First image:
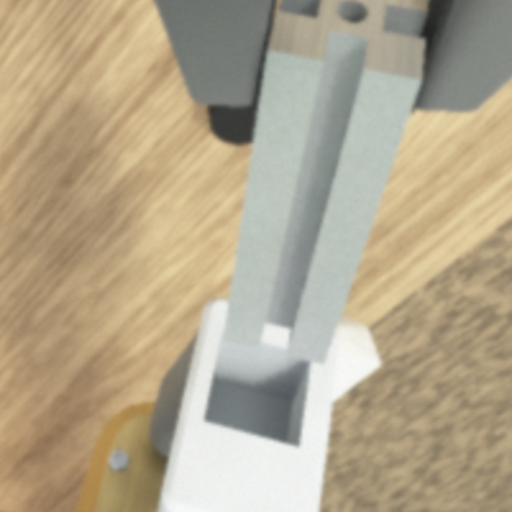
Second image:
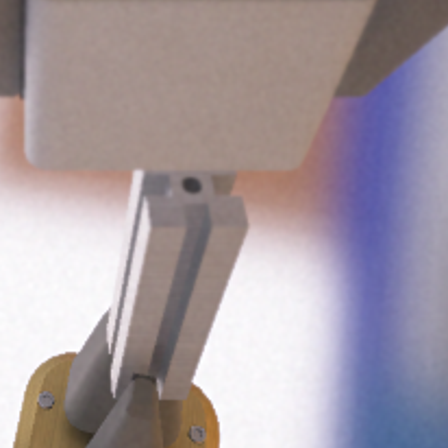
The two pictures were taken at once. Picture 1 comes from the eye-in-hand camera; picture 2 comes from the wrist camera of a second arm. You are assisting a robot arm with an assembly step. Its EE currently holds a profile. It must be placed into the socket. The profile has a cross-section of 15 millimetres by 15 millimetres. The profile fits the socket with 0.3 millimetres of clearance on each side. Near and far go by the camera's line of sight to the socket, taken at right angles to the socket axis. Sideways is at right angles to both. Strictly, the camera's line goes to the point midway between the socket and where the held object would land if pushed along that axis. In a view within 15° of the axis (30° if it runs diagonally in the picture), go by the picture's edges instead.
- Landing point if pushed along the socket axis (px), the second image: (214, 107)
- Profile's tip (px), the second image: (191, 185)
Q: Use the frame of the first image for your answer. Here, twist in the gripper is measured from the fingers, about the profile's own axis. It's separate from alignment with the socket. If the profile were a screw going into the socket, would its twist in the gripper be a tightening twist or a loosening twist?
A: It would be a tightening twist of 13 degrees.
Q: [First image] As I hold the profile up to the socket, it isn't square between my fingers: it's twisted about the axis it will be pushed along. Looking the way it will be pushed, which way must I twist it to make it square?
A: Counterclockwise
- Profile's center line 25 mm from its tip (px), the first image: (302, 217)
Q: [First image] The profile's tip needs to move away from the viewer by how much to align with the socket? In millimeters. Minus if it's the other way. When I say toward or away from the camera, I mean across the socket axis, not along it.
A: -4
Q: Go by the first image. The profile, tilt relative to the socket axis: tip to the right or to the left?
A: Right
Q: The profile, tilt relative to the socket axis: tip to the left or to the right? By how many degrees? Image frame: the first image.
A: 3° right
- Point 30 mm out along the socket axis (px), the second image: (154, 217)
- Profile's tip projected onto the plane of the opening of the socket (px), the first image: (262, 361)
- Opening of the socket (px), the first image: (259, 387)
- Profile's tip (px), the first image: (281, 306)
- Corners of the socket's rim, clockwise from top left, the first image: (222, 331), (313, 355), (299, 448), (202, 421)
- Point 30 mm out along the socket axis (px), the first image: (289, 302)
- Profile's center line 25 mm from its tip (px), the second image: (170, 267)
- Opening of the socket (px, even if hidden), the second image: (181, 105)
